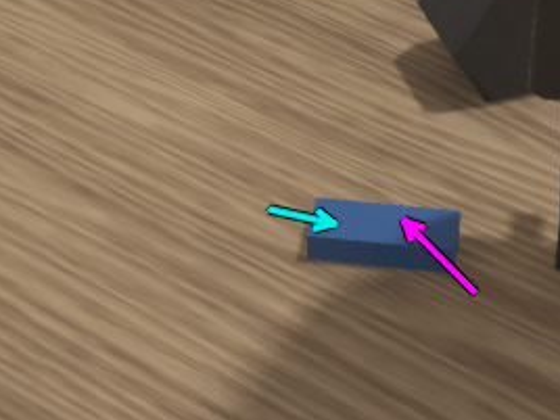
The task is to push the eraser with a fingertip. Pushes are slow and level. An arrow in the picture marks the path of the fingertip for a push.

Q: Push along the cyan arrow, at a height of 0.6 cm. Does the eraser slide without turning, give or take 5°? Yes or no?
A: Yes
